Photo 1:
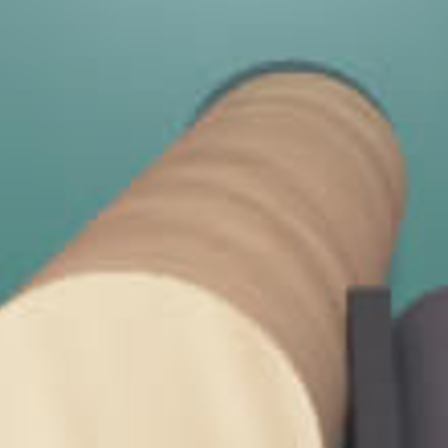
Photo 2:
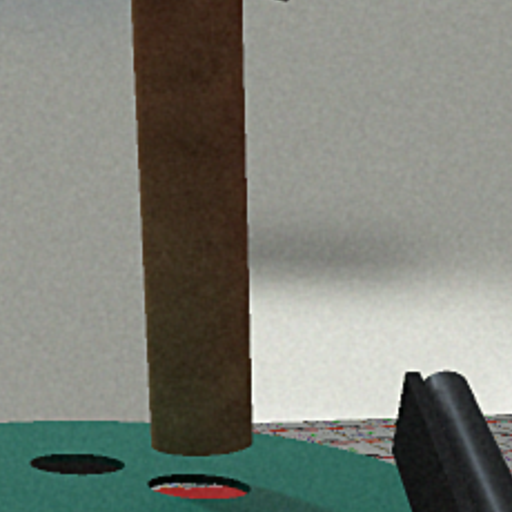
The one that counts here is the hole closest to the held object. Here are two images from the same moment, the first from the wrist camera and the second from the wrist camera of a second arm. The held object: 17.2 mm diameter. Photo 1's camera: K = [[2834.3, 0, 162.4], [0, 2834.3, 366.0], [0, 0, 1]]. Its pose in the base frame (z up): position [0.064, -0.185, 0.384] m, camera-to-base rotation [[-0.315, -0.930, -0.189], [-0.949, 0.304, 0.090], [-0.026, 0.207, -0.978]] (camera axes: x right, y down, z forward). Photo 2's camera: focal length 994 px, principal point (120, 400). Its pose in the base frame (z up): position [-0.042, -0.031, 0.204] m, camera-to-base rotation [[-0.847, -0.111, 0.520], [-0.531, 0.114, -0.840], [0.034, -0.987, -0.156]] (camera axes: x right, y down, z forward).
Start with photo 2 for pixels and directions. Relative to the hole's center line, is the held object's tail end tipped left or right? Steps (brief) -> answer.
Tip at (201, 443)
50 mm back along its center line: (191, 139)
If it were straight, that would be at (216, 140)
The difference has a component of 25.0 px left
At about 6.23 px/mm, that's 25.0 / 6.23 = 4.0 mm
Its tail end leans asin(4.0 / 50) = 5° that way, so its tip points right
Final answer: Left
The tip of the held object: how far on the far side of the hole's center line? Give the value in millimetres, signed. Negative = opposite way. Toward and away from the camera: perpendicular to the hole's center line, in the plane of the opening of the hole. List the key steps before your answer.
Tip at (201, 443), hole at (199, 485)
Gap along the axis ≈ 7.4 mm
Pushed straight in, it lands at (199, 485)
Its miss has a component of 0.2 px away from the camera
Scale that way ≈ 1.38 px/mm
Offset = 0.2 / 1.38 = 0.1 mm
Final answer: 0.1
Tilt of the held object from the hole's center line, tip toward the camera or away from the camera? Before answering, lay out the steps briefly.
If it were straight, the held object would be seen about 79° from end-on
It's seen about 76° from end-on
Its tail end leans 79 - 76 = 3° toward the camera, so its tip points away from the camera
Final answer: Away
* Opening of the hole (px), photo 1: (289, 172)
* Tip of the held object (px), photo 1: (293, 186)
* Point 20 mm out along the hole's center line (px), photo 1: (294, 211)
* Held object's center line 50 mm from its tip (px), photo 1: (229, 293)
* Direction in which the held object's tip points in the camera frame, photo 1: [0.12, -0.19, 0.97]
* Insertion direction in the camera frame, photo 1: [0.03, -0.21, 0.98]
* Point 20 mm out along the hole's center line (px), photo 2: (204, 369)
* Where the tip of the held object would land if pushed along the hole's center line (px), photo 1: (292, 172)
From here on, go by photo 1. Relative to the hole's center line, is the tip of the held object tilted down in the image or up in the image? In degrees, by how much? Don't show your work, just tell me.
Down, 1°
